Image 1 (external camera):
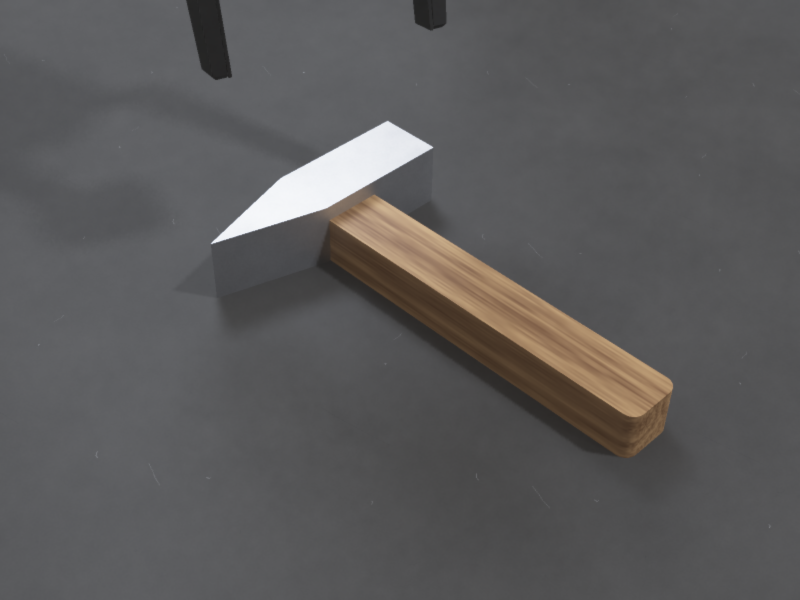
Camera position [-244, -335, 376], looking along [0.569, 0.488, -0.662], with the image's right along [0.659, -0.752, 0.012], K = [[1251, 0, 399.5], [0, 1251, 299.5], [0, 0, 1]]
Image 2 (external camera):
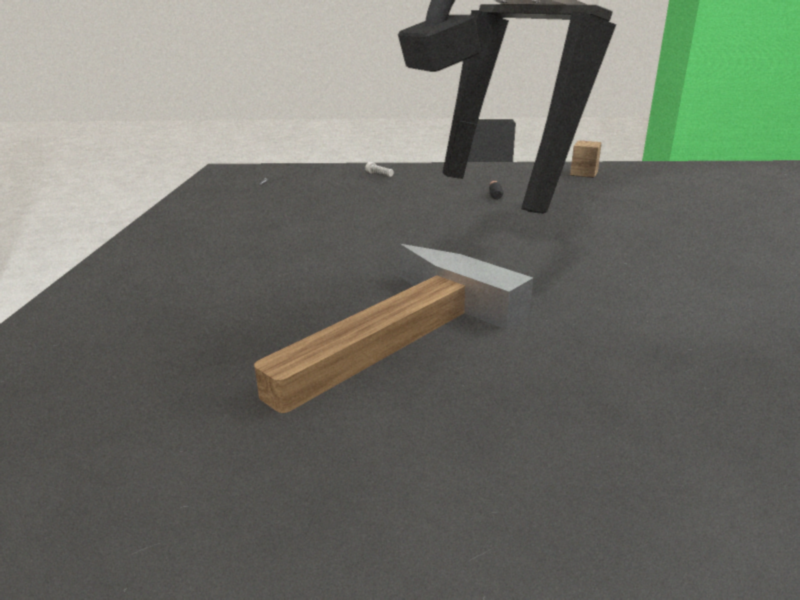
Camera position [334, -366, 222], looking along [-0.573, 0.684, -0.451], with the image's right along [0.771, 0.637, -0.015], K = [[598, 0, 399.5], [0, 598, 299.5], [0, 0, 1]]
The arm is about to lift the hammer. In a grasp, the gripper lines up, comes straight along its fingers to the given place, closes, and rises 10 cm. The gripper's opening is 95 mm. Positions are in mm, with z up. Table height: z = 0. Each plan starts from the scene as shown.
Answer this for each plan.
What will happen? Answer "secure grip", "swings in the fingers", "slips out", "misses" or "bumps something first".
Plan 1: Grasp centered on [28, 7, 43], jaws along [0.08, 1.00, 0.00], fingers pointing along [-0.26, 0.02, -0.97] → misses
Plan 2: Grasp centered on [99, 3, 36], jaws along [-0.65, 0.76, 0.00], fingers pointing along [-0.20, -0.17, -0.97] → misses
